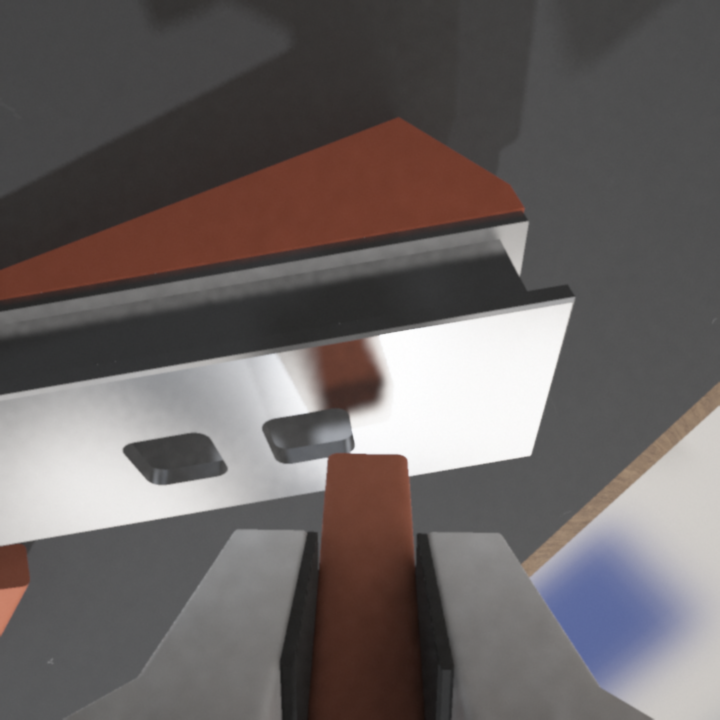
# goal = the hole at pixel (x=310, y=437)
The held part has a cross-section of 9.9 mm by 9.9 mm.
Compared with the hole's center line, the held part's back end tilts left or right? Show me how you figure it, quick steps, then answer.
Tip at (367, 477)
20 mm back along its center line: (366, 647)
If it were straight, that would be at (395, 652)
The difference has a component of 28.6 px left
At about 10.0 px/mm, that's 28.6 / 10.0 = 2.9 mm
Its back end leans asin(2.9 / 20) = 8° that way, so its tip points right
Answer: left

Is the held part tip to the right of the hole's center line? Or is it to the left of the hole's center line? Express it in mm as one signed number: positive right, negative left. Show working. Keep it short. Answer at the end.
Tip at (367, 477), hole at (310, 437)
Gap along the axis ≈ 6.3 mm
Pushed straight in, it lands at (360, 436)
Its miss has a component of 50.0 px right
Scale that way ≈ 7.48 px/mm
Offset = 50.0 / 7.48 = 6.7 mm
Answer: 6.7

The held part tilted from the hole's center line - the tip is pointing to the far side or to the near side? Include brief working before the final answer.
If it were straight, the held part would be seen about 61° from end-on
It's seen about 54° from end-on
Its back end leans 61 - 54 = 7° to the near side, so its tip points to the far side
Answer: far side

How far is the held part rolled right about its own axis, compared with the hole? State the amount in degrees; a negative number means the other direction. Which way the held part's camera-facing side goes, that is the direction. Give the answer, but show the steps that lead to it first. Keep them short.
Across its tip, its midline runs from (328, 477) to (406, 478)
Matched to the hole, that would run from (328, 479) to (406, 475)
So it's rolled about 6° right
Answer: 6

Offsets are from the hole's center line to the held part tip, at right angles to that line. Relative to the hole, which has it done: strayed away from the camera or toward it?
away

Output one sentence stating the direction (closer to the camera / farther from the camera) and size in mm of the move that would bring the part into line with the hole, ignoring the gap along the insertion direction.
Move it 1.2 mm closer to the camera.

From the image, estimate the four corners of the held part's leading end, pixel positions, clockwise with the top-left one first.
(326, 452), (408, 453), (404, 500), (330, 499)

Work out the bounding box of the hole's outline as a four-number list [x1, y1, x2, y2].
[257, 405, 357, 466]

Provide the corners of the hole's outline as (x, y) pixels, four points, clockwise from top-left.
(257, 421), (347, 405), (357, 452), (278, 466)

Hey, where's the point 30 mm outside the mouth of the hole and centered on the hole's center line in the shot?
(332, 703)

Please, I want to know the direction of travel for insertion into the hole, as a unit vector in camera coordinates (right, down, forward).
[-0.13, -0.74, 0.66]

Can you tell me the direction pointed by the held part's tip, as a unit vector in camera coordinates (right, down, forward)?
[0.02, -0.67, 0.74]
